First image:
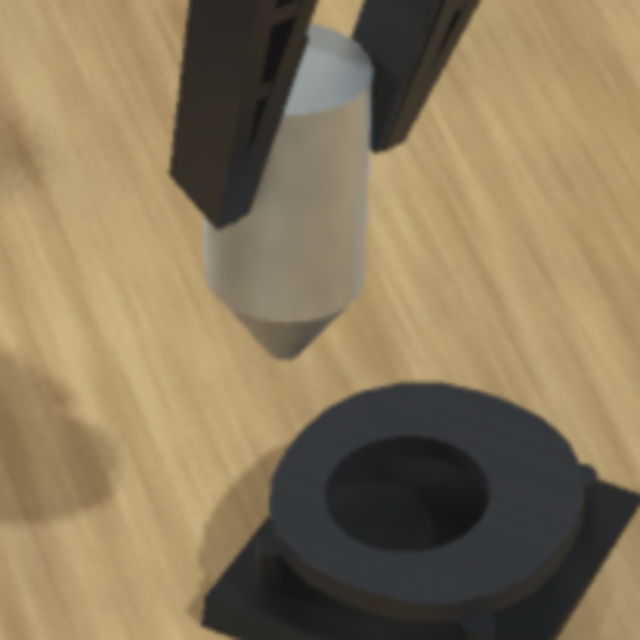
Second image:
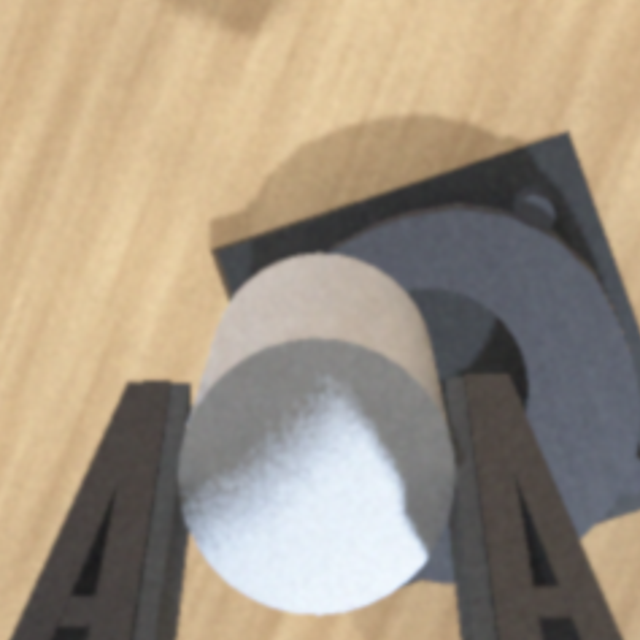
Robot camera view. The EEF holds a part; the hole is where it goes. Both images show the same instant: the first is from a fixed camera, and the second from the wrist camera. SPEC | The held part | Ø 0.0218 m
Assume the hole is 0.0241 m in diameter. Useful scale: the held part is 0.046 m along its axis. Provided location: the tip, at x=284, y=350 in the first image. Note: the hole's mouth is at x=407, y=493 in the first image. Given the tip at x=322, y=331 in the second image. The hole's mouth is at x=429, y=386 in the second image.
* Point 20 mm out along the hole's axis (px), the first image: x=402, y=391
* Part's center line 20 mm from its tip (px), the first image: x=285, y=231
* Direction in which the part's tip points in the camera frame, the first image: [-0.09, 0.68, 0.73]
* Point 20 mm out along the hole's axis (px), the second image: x=420, y=440
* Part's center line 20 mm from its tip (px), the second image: x=320, y=384
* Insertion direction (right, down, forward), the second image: [0.10, -0.04, 0.99]
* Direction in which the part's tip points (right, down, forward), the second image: [-0.01, -0.02, 1.00]
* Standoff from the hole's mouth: 25.2 mm
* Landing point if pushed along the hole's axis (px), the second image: x=346, y=277
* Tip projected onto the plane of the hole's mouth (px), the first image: x=295, y=480

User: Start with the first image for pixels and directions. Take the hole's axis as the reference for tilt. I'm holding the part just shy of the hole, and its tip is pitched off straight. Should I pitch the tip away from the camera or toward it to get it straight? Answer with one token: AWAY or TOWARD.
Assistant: AWAY

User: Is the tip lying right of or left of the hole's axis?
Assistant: Left

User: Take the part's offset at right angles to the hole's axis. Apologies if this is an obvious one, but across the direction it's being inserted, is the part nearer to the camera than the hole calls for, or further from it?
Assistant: further

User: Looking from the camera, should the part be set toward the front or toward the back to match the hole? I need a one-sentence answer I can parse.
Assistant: It should be set toward the front.

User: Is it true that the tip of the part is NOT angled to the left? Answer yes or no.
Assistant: no

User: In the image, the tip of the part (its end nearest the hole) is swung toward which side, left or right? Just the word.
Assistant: left

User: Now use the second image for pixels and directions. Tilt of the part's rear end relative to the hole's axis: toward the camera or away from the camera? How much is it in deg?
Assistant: 2° toward

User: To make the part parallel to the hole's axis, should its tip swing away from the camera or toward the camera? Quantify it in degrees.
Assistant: 2° toward

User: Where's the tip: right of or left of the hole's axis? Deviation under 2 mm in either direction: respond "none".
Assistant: Left

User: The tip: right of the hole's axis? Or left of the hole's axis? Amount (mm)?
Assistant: 13.4 mm left

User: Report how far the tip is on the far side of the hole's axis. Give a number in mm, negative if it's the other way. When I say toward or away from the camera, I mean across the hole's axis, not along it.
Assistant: -9.8

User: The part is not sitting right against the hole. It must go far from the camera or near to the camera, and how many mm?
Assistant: Far from the camera, by 9.8 mm.
